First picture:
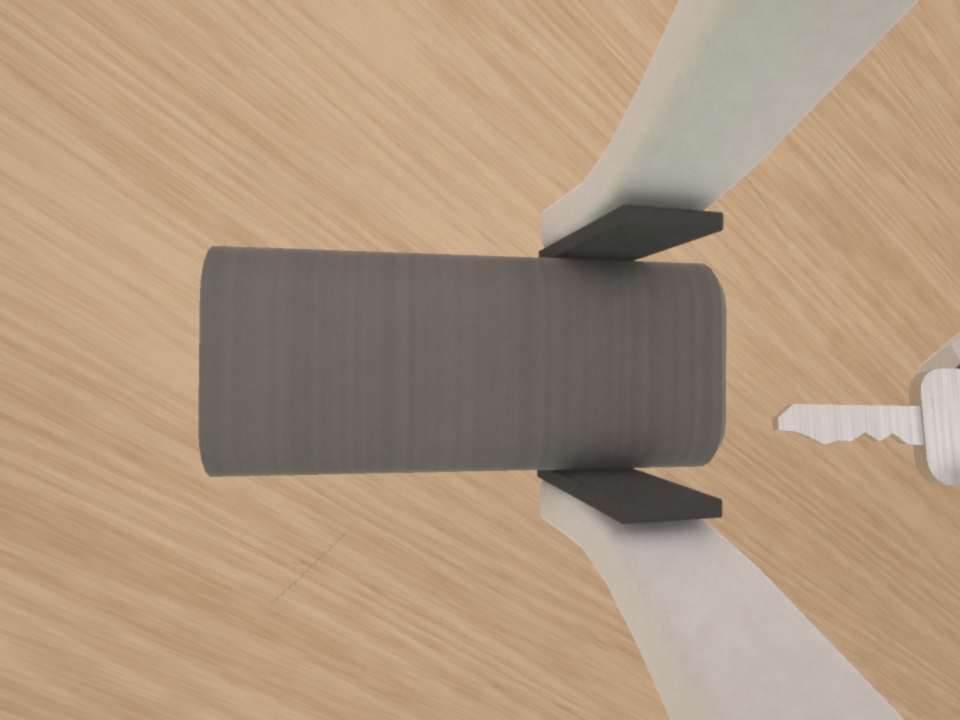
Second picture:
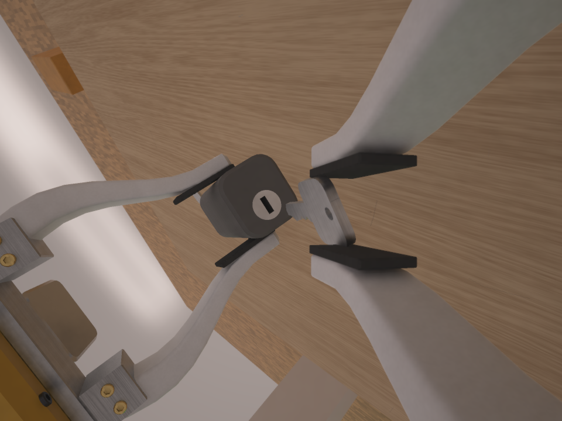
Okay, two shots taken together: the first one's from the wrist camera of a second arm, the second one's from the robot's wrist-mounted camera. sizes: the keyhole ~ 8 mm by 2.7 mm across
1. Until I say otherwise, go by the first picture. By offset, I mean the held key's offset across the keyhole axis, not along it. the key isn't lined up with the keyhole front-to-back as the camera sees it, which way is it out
back, away from the camera
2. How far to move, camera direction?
1.4 mm toward the camera.
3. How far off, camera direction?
1.4 mm too far from the camera.
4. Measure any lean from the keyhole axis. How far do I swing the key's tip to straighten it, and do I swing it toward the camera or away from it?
6°, toward the camera
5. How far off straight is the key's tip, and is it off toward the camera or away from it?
6°, away from the camera
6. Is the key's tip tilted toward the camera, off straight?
No.
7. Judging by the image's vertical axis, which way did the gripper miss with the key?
Down
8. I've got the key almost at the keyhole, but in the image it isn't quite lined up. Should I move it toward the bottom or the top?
top
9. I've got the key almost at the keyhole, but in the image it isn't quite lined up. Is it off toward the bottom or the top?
bottom
